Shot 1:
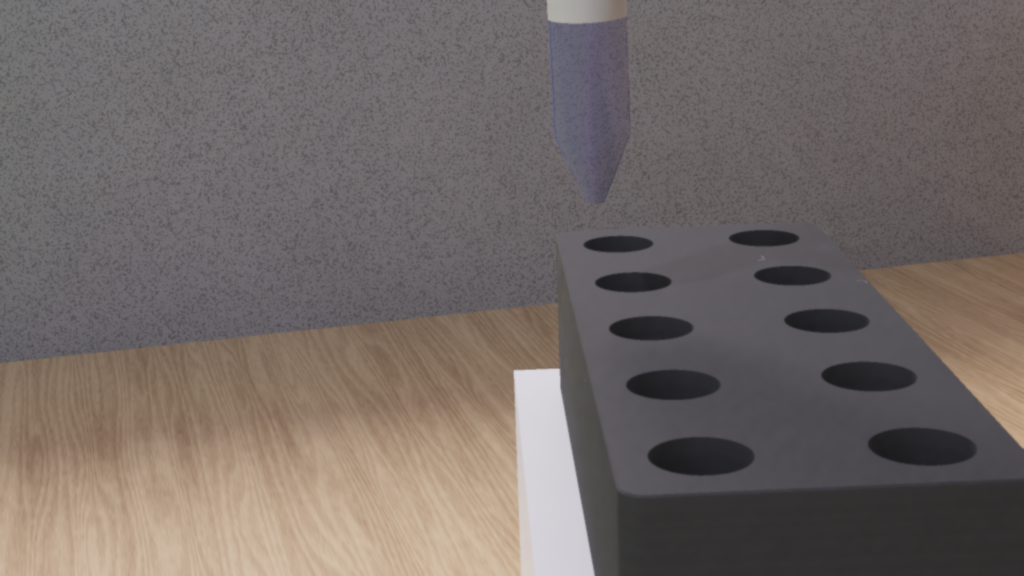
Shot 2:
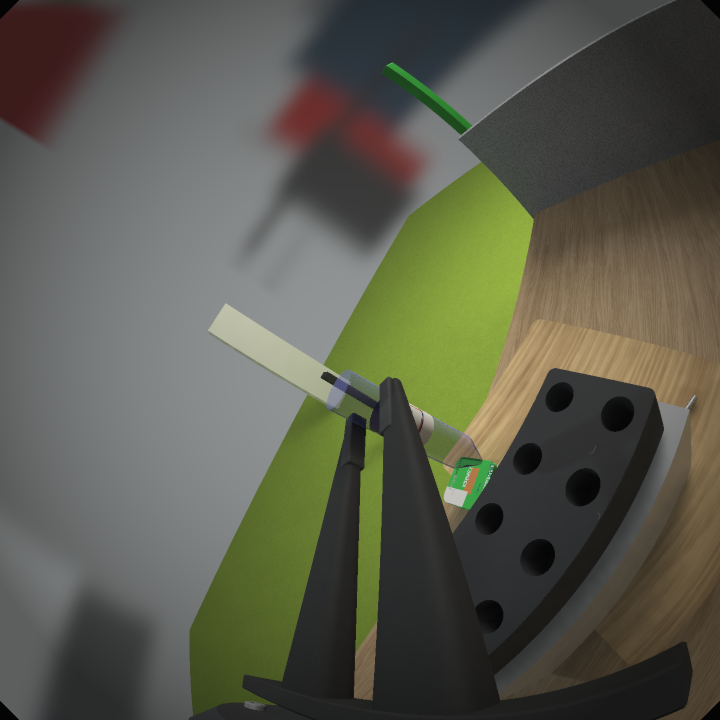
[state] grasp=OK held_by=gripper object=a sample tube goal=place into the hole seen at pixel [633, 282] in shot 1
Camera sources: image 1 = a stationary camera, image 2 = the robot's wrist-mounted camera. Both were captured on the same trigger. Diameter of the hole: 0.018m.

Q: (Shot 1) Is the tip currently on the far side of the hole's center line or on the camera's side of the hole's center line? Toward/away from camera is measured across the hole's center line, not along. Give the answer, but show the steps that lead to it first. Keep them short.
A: Shot 1: tip at (595, 201), hole at (633, 282)
Shot 2: tip at (479, 461), hole at (527, 458)
Let g be the gap along the axis, d the offset away from shot 1's camera, and s the offset to the right in shot 1
s ≈ -8.3 mm
In shot 1 it looks 18.1 mm out along the axis: 0.96 g + 0.26 d = 18.1
In shot 2 it looks 14.8 mm across the axis (down is positive): -1.0 d - 0.02 s = 14.8
Solving: g = 22.8 mm, d = -14.6 mm
Answer: camera's side
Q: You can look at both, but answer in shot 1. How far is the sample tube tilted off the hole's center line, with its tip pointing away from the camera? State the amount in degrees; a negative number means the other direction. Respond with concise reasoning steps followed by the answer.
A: If it were straight, the sample tube would be seen about 78° from end-on
It's seen about 75° from end-on
Its tail end leans 78 - 75 = 3° towards the camera, so its tip points away from the camera
Answer: 3
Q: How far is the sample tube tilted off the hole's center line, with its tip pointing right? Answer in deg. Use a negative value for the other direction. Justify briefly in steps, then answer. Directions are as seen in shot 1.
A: Tip at (595, 201)
30 mm back along its center line: (589, 68)
If it were straight, that would be at (592, 66)
The difference has a component of 2.8 px left
At about 4.6 px/mm, that's 2.8 / 4.6 = 0.6 mm
Its tail end leans asin(0.6 / 30) = 1° that way, so its tip points right
Answer: 1
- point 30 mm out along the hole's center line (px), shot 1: (631, 156)
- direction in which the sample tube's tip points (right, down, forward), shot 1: [0.06, 0.95, 0.31]
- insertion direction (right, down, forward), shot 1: [0.03, 0.96, 0.26]
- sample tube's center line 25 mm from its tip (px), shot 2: (445, 444)
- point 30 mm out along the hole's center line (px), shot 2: (498, 438)
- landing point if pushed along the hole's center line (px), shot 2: (502, 474)
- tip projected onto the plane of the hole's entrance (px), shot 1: (597, 299)
